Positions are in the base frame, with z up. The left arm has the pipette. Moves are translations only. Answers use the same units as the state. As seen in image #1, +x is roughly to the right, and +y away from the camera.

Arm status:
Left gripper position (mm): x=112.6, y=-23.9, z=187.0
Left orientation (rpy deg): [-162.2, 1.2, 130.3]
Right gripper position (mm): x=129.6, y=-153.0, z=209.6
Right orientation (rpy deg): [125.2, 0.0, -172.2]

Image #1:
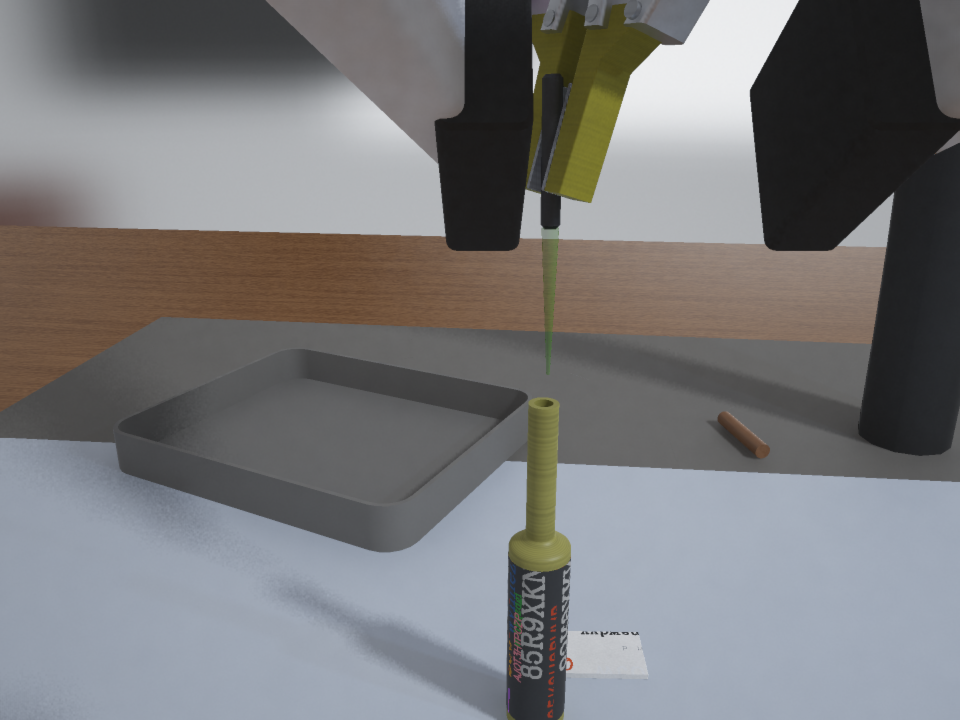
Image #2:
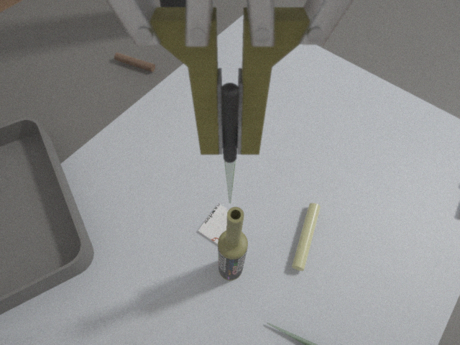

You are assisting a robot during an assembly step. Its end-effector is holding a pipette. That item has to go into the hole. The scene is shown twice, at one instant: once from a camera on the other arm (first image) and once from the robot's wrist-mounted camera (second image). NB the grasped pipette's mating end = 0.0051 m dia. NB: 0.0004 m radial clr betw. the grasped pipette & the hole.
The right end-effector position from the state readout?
x=129.6, y=-153.0, z=209.6
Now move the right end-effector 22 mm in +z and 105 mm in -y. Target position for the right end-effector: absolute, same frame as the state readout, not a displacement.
x=129.6, y=-258.0, z=231.6
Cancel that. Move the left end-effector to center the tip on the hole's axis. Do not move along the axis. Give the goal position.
x=111.9, y=-28.7, z=187.0
